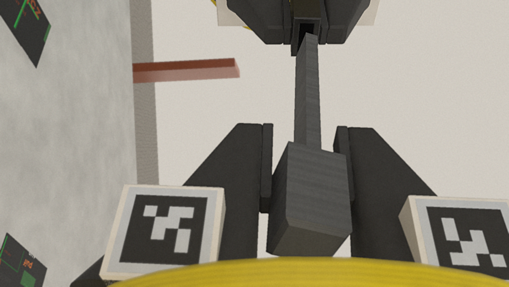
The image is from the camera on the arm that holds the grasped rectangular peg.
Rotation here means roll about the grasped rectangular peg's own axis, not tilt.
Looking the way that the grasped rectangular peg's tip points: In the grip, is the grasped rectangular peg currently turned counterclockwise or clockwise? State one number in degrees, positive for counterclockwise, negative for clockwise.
-15
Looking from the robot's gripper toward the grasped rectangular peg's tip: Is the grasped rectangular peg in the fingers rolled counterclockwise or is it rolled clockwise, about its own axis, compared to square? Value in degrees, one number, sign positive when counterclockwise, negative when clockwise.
-15
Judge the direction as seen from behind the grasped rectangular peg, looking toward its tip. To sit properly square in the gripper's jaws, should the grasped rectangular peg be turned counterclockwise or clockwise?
counterclockwise
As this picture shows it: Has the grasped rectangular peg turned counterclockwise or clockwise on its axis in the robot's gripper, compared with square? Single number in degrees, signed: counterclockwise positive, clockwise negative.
-15
